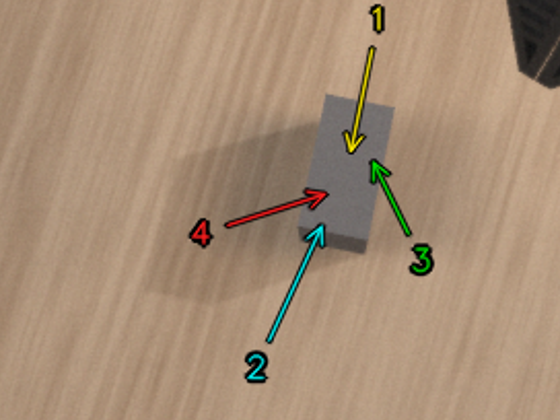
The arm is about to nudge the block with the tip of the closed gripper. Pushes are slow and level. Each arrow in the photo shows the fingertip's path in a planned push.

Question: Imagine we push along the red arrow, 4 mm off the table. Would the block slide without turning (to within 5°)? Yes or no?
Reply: No
